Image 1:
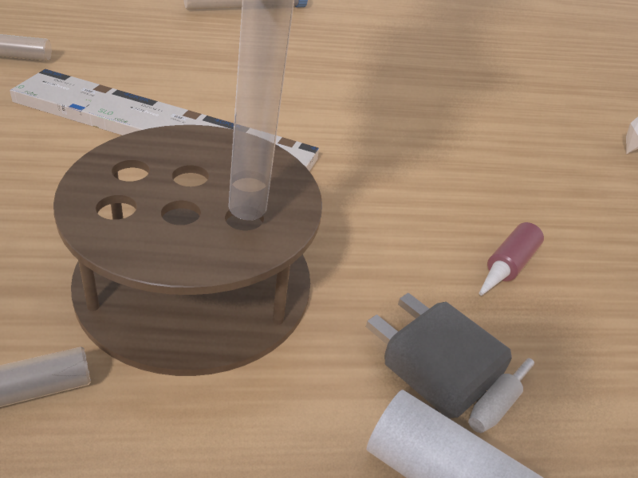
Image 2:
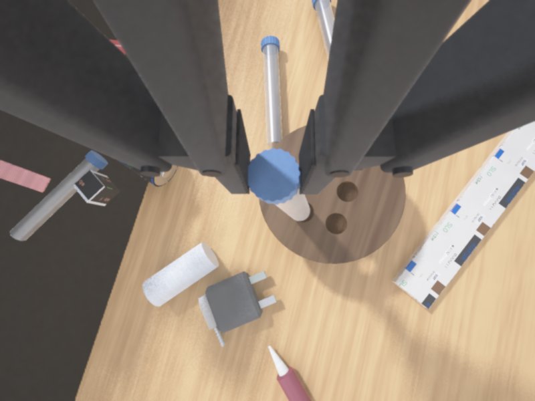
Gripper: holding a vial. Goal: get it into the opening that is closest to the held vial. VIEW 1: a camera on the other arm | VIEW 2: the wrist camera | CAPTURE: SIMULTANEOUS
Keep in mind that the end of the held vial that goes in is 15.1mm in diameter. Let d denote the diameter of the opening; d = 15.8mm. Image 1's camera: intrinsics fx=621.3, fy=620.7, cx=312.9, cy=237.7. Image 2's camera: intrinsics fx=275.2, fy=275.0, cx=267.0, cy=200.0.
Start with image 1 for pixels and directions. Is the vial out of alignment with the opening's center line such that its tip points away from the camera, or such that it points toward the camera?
away
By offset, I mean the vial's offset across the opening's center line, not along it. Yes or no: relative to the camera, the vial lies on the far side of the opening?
No
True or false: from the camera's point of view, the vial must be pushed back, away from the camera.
True
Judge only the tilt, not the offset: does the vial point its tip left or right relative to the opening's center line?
left
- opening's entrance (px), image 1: (244, 217)
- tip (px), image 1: (247, 208)
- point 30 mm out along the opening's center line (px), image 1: (247, 156)
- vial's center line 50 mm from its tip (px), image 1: (257, 104)
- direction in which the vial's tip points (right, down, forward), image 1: [-0.15, 0.66, 0.73]
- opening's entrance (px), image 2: (303, 211)
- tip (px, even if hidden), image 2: (299, 210)
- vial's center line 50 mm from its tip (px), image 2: (291, 200)
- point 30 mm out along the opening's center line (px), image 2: (305, 206)
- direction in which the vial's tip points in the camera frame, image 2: [0.20, 0.15, 0.97]
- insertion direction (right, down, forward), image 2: [0.08, 0.15, 0.99]
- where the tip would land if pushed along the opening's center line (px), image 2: (299, 211)
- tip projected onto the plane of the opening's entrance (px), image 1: (246, 222)
